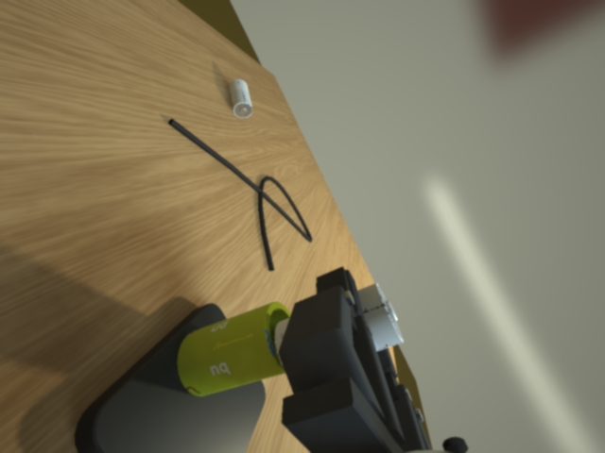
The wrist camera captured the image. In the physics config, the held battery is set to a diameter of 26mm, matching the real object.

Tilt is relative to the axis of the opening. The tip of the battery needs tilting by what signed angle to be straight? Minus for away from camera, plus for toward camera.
-4°

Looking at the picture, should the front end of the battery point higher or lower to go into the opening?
higher

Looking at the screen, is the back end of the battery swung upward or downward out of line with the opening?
upward

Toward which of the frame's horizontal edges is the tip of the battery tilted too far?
Toward the bottom edge

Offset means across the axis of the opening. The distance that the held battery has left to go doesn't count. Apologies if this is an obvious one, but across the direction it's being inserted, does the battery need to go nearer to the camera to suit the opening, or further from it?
further

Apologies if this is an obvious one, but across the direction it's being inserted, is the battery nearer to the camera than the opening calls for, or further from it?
nearer

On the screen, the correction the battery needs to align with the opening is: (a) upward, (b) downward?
(a) upward

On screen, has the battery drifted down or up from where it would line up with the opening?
Down

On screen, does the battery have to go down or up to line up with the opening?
Up
